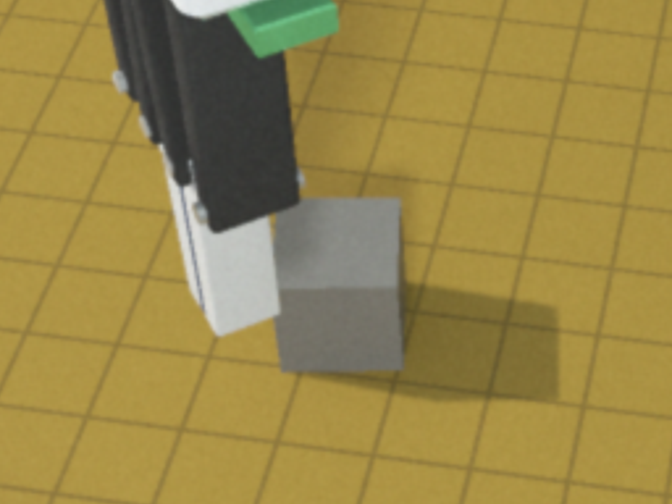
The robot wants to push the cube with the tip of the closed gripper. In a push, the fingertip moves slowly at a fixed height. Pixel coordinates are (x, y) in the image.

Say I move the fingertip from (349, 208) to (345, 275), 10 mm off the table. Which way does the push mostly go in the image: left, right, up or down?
down

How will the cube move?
It slides along with almost no turn.
